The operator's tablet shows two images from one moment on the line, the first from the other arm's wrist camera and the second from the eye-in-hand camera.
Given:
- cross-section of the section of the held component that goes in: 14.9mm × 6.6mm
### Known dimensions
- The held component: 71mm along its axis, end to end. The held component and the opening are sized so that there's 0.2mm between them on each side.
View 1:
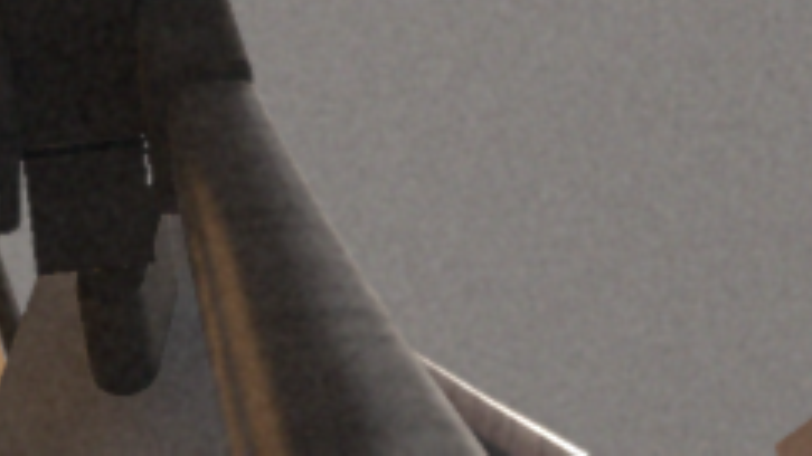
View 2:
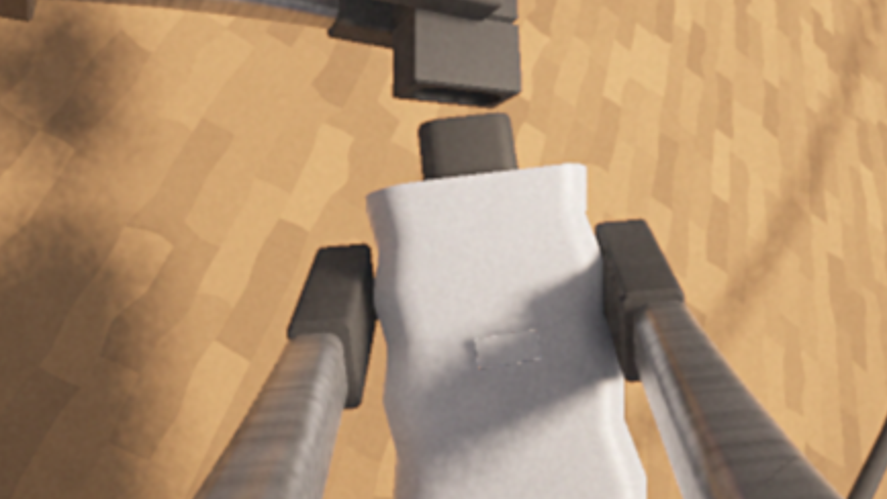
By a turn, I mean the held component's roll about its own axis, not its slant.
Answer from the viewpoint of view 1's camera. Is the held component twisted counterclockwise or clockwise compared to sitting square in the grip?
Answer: Counterclockwise
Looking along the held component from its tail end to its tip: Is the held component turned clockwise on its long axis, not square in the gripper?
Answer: Yes
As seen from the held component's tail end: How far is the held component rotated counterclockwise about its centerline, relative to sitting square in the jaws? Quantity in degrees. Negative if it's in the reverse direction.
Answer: -8.6
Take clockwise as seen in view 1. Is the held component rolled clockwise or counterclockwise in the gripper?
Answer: Counterclockwise
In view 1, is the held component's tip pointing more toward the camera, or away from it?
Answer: Toward
